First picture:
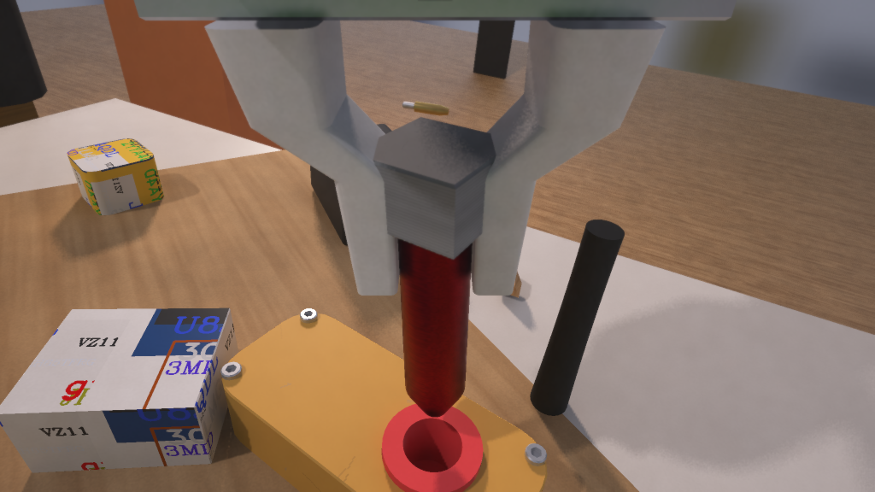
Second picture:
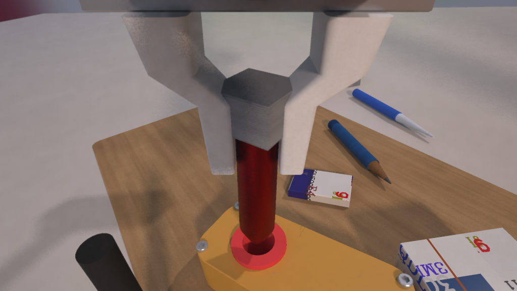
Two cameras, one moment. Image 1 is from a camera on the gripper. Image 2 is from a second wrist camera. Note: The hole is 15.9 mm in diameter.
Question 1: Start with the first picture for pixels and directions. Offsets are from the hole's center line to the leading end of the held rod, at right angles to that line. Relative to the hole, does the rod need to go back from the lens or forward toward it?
Forward toward the lens, 5.1 mm.

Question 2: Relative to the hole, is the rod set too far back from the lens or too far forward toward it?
Too far back from the lens, 5.1 mm.

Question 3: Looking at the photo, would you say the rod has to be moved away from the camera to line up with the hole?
No

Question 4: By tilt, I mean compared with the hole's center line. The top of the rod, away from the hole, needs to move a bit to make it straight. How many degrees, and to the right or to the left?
5° to the right

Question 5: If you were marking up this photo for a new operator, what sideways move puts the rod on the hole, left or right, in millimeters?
Right, 0.7 mm
